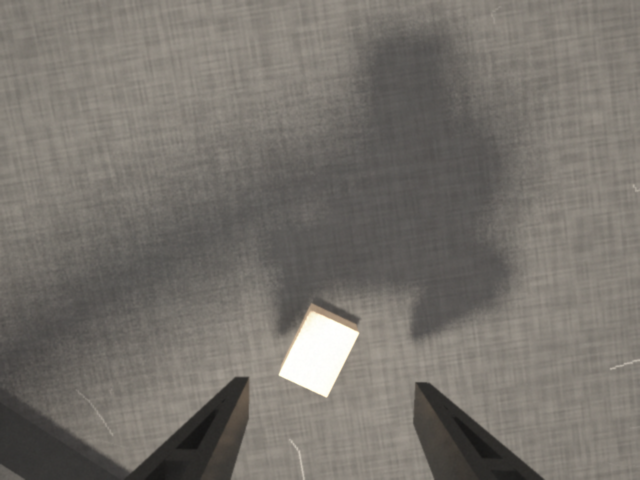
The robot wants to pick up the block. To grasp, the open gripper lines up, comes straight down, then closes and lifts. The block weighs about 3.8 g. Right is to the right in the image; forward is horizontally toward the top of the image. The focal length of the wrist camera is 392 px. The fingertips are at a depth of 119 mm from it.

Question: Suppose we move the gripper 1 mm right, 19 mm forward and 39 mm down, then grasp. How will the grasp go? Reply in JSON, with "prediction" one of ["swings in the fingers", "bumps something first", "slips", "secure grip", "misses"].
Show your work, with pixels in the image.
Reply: Open fingertips: (267, 303) and (393, 307)
Their height above the table: 5 mm
Way in: clear.
The fingers overlap it by 6 mm from their tips.
They meet a corner or a slope.
That's too steep for friction to hold.
Answer: {"prediction": "slips"}

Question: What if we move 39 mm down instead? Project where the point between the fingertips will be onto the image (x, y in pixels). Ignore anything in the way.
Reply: (328, 351)
